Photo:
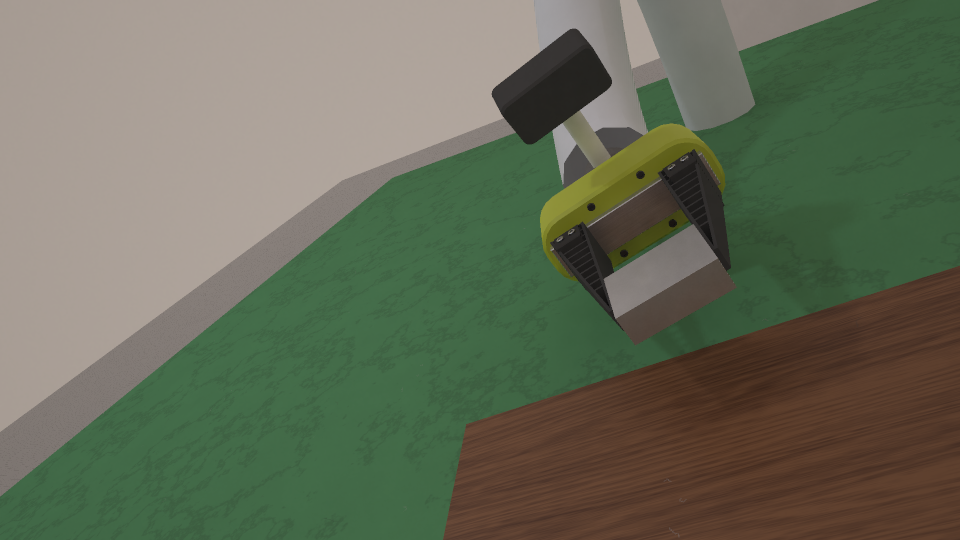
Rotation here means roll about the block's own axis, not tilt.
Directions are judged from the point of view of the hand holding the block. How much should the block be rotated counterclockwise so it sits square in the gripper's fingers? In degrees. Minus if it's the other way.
0
